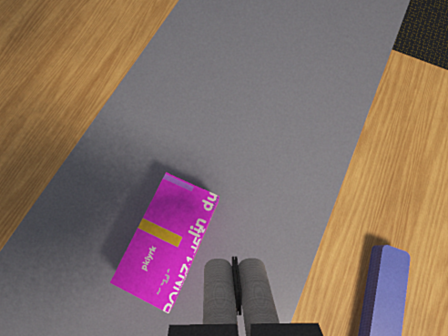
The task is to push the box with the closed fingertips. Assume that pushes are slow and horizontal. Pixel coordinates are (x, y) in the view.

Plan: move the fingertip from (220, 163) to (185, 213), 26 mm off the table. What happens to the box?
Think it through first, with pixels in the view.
In the view, it goes mostly down.
The center of mass is at (169, 238).
The push's line passes through the center of mass.
Pushing down, through the center of mass, slides it with almost no turn.
Answer: It slides along with almost no turn.
